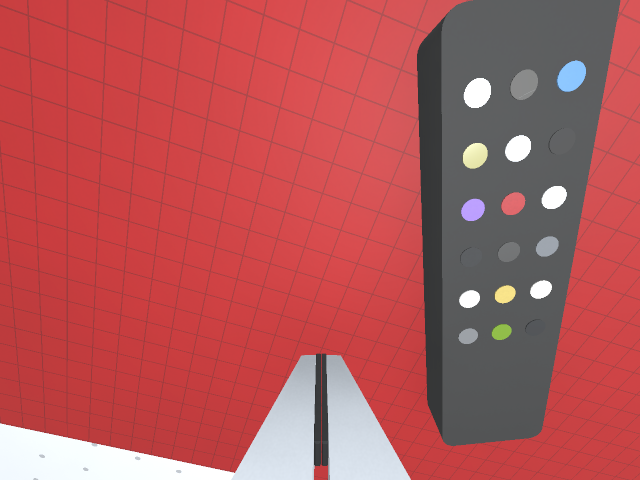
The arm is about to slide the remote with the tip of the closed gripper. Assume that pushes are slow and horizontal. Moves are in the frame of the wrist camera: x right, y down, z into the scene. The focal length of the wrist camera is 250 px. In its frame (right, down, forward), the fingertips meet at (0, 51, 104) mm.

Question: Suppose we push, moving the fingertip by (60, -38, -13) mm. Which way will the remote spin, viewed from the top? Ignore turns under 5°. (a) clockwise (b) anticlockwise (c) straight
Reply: c

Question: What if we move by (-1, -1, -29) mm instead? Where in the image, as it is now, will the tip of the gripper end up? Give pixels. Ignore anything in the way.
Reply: (317, 408)
